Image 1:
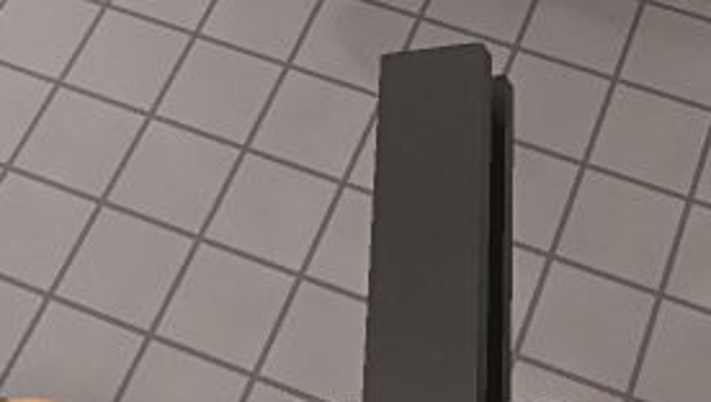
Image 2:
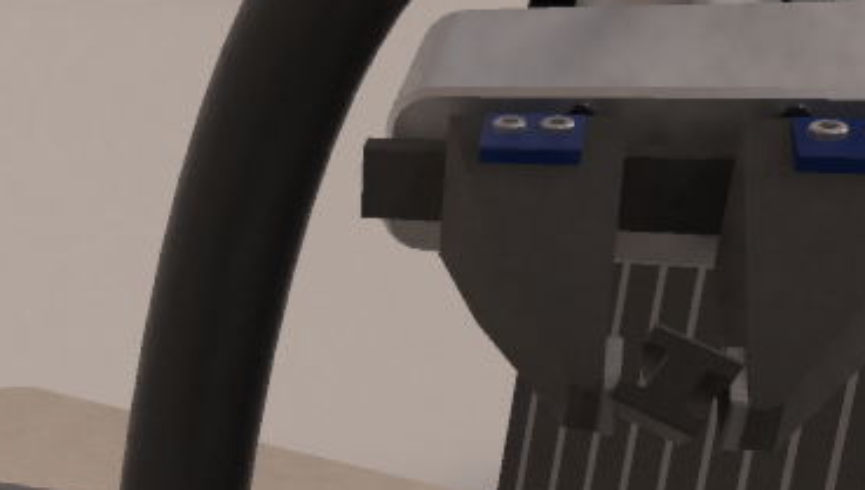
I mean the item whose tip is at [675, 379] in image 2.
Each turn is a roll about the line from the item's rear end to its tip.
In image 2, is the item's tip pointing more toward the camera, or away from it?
Toward

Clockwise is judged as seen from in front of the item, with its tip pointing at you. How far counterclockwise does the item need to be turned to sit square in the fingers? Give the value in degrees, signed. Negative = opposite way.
23

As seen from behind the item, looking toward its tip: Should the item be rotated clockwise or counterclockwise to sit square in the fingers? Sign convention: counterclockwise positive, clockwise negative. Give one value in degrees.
-23

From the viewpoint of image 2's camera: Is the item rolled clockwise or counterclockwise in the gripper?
Clockwise
